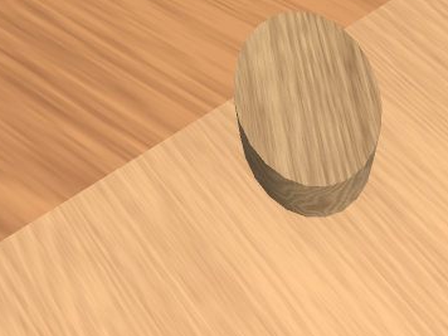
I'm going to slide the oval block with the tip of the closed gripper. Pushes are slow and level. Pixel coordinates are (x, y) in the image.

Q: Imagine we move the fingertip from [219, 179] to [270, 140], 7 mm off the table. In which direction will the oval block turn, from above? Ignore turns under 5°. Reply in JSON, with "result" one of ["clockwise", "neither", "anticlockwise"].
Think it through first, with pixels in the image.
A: In the image, it goes mostly right.
The center of mass is at [306, 109]. Projected to the push's height, it's at [306, 118].
The push's line passes through the center of mass.
Pushing right, through the center of mass, slides it with almost no turn.
Answer: {"result": "neither"}
